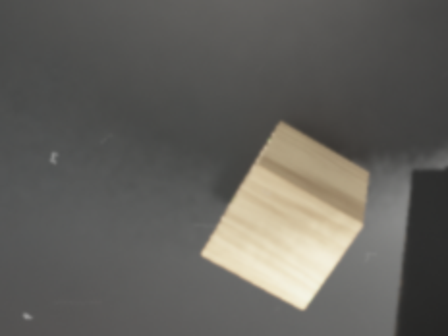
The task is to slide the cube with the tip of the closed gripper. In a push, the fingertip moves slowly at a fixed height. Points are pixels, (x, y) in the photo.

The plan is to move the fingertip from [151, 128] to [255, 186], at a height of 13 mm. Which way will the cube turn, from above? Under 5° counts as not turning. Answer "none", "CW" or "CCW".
none
